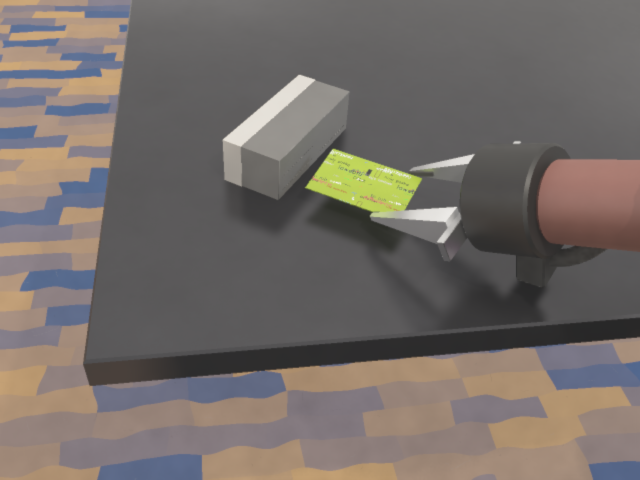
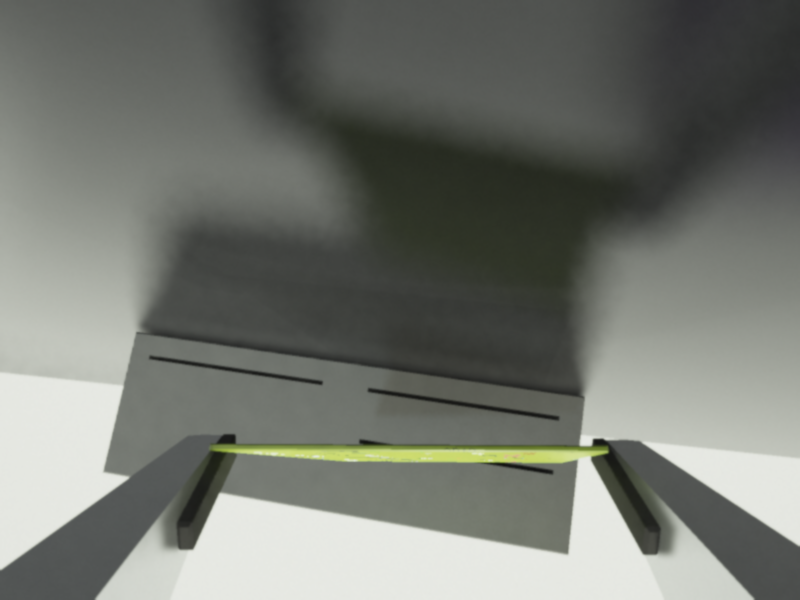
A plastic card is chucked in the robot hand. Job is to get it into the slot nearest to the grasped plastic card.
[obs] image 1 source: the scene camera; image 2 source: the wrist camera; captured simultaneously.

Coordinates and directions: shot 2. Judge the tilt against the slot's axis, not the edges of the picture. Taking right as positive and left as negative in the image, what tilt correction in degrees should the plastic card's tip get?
-2°
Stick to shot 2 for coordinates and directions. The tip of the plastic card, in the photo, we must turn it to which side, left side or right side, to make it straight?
left
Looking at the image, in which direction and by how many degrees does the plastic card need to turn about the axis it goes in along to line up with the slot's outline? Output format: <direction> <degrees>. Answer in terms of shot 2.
clockwise 9
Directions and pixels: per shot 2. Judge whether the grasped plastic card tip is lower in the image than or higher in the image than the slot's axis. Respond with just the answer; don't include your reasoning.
lower
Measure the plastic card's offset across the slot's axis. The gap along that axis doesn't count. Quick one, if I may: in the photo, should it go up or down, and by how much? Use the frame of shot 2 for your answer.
Up, 1.2 mm
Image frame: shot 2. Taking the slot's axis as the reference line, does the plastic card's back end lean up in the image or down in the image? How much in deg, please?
0°
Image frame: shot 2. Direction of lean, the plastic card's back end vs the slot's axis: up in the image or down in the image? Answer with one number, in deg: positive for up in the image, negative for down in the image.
0
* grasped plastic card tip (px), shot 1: [319, 167]
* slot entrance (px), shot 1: [298, 161]
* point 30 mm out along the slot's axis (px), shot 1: [327, 171]
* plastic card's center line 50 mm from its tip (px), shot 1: [371, 185]
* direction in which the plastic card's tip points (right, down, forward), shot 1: [-0.89, -0.34, 0.29]
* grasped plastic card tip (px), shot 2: [450, 459]
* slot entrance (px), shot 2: [454, 456]
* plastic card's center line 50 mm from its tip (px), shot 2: [429, 454]
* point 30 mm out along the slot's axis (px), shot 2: [448, 454]
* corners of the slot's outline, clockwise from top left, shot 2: [362, 439], [549, 469], [549, 474], [362, 444]
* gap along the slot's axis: 21.8 mm
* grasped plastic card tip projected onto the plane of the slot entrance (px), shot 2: [454, 461]
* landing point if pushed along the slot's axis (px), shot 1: [298, 160]
